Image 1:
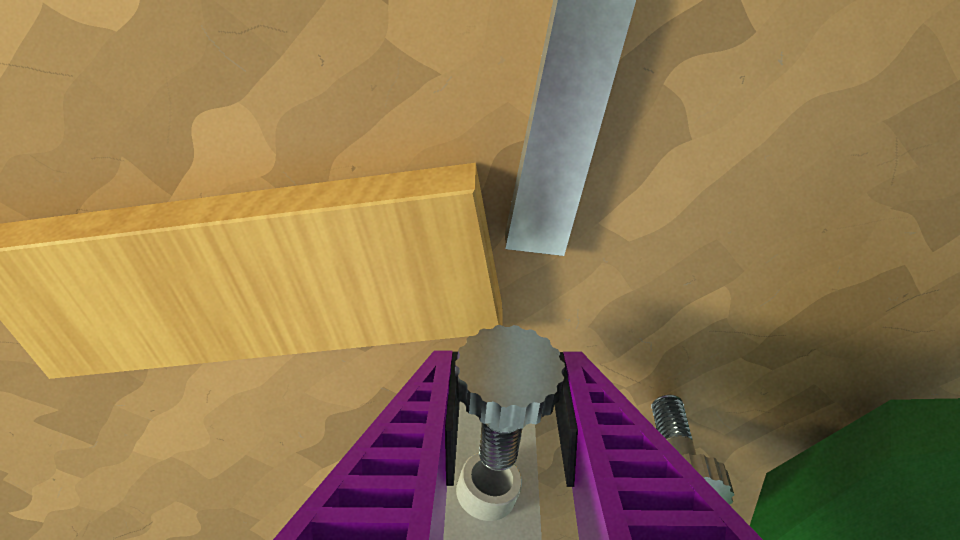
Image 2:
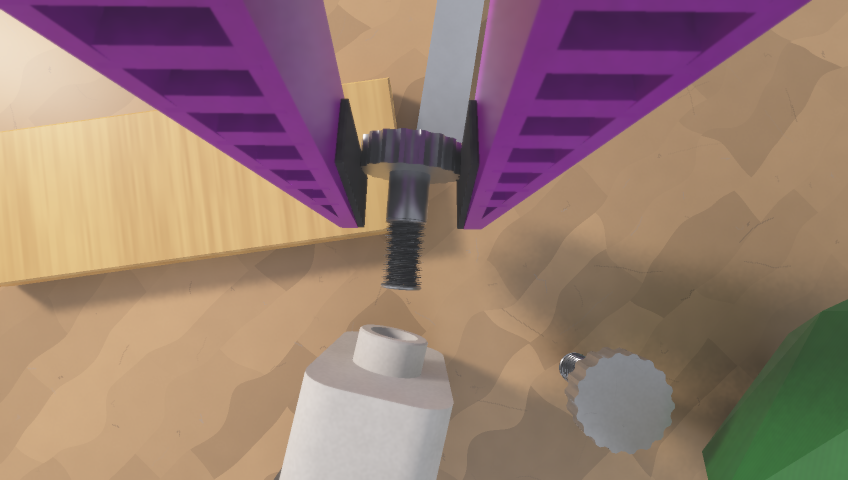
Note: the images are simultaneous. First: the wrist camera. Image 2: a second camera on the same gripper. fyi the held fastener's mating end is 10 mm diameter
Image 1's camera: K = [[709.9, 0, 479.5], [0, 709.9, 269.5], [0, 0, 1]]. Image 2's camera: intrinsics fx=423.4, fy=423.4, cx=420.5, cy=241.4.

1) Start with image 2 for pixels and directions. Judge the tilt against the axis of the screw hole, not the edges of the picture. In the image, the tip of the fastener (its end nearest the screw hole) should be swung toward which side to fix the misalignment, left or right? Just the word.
left
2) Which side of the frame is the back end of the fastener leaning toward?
Left
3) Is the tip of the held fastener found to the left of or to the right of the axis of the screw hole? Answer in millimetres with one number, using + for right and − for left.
-0.9
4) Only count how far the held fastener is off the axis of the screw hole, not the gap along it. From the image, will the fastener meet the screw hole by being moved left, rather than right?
No
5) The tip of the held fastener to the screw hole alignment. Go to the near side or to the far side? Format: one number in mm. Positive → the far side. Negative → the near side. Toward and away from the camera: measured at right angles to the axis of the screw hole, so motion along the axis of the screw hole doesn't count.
0.5
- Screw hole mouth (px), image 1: (492, 476)
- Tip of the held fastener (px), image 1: (498, 454)
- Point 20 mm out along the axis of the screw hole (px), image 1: (510, 431)
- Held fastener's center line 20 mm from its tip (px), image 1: (504, 404)
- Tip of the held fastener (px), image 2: (400, 288)
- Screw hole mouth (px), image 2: (394, 333)
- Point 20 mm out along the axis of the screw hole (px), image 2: (413, 250)
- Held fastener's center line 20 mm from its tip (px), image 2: (407, 203)
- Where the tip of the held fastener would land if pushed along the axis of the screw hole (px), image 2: (390, 333)
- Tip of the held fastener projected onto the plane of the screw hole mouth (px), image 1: (488, 478)
